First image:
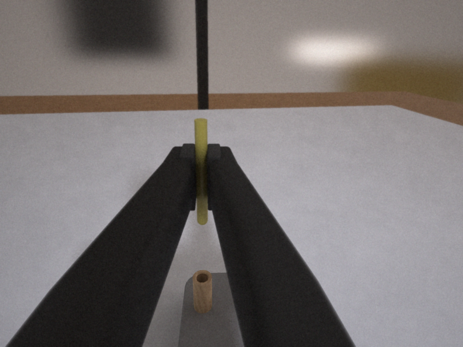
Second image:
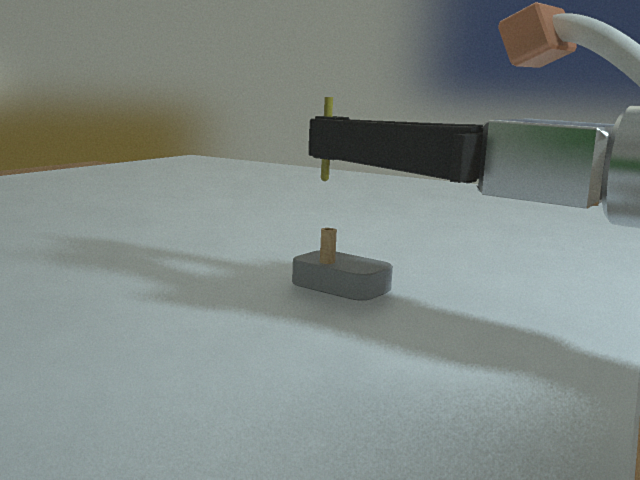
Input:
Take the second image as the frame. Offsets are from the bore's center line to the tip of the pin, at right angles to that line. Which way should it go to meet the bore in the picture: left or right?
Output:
Right
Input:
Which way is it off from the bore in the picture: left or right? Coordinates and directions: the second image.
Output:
Left
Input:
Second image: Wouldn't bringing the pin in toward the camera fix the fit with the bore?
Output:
Yes
